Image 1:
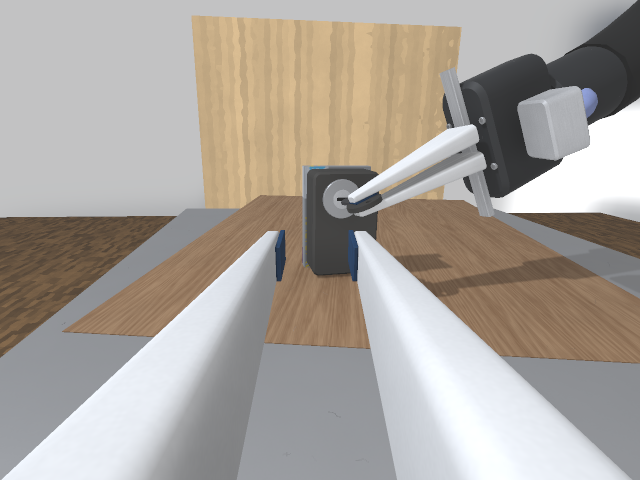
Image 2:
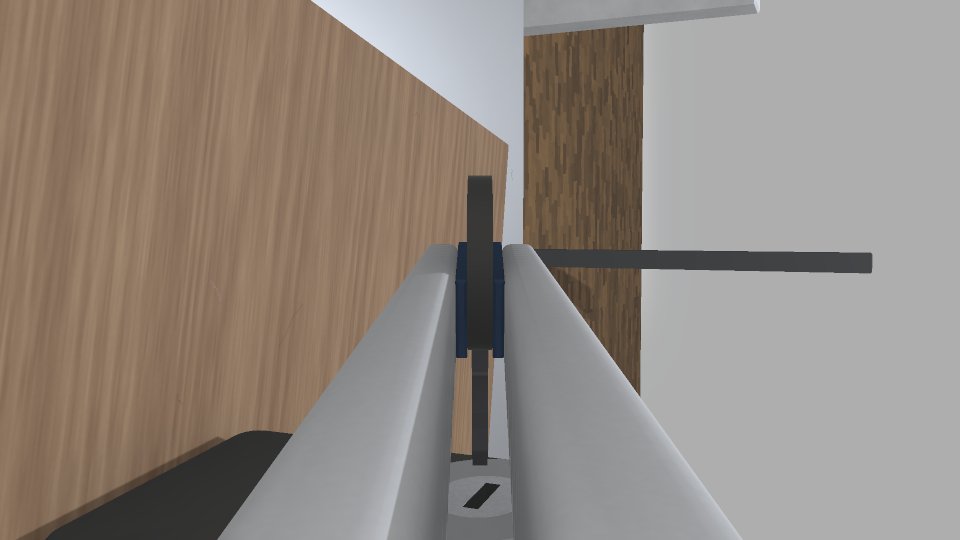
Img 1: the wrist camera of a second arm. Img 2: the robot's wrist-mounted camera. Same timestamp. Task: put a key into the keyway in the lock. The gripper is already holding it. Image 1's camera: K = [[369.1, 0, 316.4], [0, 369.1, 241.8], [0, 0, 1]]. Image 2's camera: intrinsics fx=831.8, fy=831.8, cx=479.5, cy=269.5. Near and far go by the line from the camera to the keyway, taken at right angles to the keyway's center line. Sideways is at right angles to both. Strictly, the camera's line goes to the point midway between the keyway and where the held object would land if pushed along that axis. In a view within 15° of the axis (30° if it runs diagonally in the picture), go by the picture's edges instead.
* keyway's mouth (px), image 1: (342, 199)
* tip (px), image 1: (344, 200)
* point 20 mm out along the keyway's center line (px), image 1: (350, 203)
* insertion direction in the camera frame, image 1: [-0.21, -0.28, 0.94]
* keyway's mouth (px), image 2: (482, 495)
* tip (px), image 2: (480, 460)
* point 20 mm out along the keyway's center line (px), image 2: (475, 370)
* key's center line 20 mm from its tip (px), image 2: (480, 341)
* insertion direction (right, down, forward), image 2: [0.05, 0.99, 0.16]
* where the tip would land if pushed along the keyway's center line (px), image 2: (481, 495)
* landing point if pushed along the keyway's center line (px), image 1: (342, 199)

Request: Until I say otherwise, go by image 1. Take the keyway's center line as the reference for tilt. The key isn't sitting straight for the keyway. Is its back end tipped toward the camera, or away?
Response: Away

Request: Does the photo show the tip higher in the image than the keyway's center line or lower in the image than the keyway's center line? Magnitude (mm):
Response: 0.1 mm lower

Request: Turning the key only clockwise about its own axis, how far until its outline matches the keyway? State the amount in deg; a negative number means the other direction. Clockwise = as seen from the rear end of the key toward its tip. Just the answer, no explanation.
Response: +23

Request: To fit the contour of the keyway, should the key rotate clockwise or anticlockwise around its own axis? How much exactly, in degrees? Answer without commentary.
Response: 23° clockwise

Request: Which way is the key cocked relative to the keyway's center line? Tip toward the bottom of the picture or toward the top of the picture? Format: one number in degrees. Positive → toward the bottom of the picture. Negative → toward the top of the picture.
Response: +9

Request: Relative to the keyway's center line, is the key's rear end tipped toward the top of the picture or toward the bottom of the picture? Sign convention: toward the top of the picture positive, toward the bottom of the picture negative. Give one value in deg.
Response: +9
